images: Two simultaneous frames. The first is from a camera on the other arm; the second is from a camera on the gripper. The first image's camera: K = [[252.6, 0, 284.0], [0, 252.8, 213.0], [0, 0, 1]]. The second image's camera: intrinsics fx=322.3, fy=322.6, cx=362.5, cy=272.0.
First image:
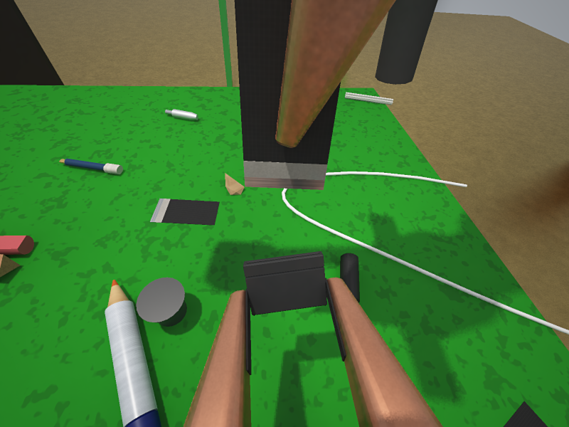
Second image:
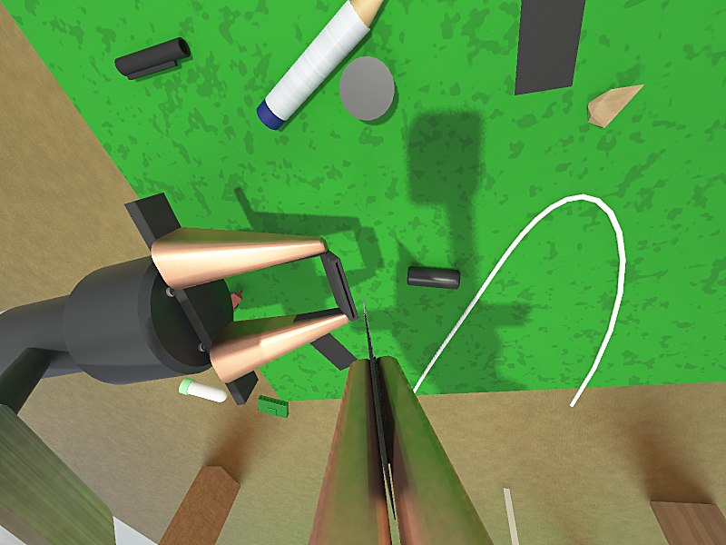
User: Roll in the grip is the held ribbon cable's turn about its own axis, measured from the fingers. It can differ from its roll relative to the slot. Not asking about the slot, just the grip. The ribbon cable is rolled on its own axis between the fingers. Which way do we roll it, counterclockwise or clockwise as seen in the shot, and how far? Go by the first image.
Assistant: Clockwise, 2°

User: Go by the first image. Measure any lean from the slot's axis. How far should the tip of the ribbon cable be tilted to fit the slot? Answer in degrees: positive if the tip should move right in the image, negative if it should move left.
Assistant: +8°

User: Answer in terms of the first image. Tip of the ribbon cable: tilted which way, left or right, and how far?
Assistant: 8° to the left

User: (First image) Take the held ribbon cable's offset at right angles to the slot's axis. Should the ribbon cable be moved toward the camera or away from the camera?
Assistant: away from the camera

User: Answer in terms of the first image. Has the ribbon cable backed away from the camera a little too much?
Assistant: No

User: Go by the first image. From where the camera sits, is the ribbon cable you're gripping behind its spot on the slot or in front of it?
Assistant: In front

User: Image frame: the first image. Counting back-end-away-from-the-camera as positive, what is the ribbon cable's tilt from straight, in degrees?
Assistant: -21 degrees

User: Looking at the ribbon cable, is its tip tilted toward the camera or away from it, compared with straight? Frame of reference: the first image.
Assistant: away

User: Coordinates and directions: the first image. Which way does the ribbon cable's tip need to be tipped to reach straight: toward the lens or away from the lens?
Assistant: Toward the lens, by 21°.

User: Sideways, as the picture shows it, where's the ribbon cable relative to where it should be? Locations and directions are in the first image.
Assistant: Too far right

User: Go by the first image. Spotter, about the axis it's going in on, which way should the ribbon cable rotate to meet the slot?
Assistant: Counterclockwise

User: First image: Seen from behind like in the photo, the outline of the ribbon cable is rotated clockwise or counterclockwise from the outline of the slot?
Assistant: clockwise
